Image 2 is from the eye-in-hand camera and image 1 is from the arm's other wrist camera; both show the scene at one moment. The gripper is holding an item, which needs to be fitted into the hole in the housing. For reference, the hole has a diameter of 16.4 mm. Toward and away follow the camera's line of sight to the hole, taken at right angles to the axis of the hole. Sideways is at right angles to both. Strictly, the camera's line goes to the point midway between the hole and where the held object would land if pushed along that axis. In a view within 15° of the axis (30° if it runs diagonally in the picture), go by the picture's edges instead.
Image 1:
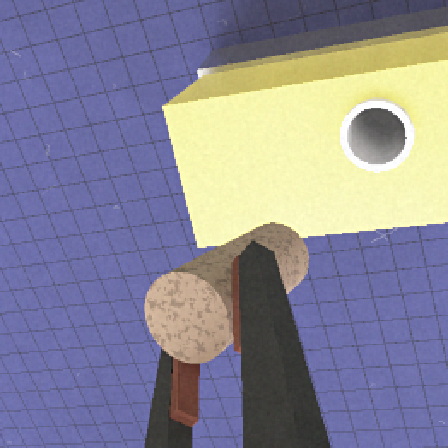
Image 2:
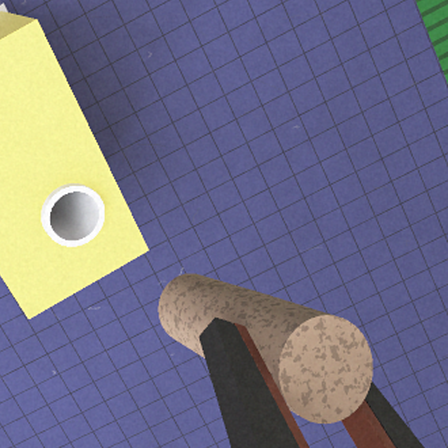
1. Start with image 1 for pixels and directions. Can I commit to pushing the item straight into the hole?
No. Swing the item's tail end 12° right, pivoting on its leading end. Move the item 7 mm right and 6 mm to the near side. Then push it straight in.
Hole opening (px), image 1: (376, 136)
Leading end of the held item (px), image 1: (276, 256)
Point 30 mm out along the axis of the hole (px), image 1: (359, 172)
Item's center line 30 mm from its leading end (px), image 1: (207, 303)
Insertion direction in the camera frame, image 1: [0.29, -0.42, 0.86]
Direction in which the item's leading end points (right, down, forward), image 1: [0.47, -0.30, 0.83]
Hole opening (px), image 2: (74, 216)
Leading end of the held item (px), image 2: (190, 308)
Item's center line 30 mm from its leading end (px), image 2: (291, 353)
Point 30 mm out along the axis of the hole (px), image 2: (114, 253)
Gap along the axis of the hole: 78 mm
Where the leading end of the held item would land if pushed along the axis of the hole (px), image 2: (59, 192)
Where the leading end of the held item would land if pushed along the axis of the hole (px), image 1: (342, 144)
